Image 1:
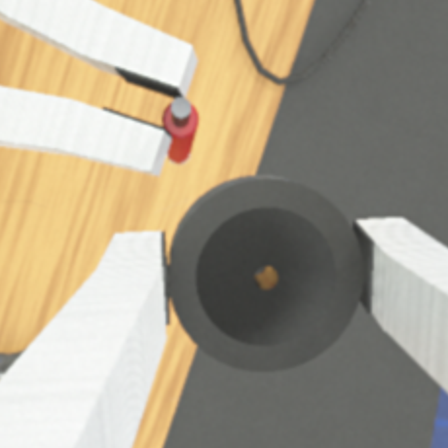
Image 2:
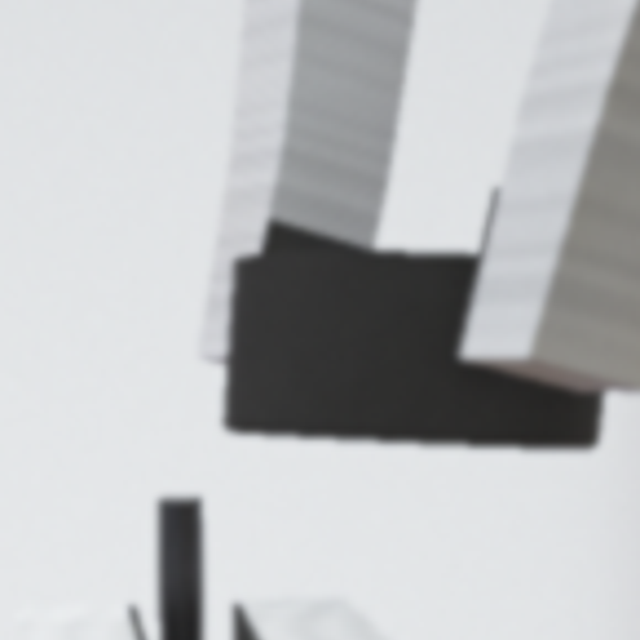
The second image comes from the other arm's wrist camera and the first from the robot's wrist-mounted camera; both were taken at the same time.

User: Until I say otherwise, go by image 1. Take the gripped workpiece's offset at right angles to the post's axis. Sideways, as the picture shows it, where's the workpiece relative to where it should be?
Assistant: Too far right
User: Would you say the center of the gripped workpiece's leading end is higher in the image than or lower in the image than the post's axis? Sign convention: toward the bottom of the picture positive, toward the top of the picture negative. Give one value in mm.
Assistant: 32.0
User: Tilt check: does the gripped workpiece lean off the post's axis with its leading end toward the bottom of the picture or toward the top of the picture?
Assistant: Up
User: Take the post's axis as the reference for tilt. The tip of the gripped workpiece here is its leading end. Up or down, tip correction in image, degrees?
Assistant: Down 5.0°
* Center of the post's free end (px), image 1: (181, 107)
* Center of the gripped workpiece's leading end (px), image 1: (256, 264)
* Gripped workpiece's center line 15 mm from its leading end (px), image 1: (265, 276)
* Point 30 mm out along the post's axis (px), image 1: (182, 83)
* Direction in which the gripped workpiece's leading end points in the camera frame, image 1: [-0.03, -0.21, 0.98]
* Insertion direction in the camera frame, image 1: [-0.03, -0.12, 0.99]
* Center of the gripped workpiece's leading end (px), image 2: (406, 442)
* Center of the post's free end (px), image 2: (179, 497)
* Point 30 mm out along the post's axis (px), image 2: (175, 122)
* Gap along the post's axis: 2.2 mm
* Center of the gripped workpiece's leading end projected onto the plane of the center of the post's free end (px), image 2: (405, 465)
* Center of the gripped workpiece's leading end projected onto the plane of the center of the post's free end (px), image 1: (255, 263)
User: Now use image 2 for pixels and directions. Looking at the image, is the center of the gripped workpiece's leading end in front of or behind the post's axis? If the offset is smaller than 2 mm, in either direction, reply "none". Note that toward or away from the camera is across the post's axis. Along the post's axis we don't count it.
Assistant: Behind
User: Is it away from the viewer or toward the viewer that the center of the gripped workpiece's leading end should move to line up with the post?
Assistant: Toward
